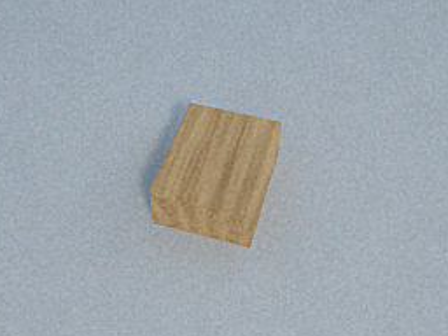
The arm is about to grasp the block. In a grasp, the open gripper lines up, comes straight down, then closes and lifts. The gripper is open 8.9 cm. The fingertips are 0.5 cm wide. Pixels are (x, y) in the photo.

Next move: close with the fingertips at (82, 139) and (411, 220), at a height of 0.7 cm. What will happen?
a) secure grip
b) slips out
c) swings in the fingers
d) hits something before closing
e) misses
a
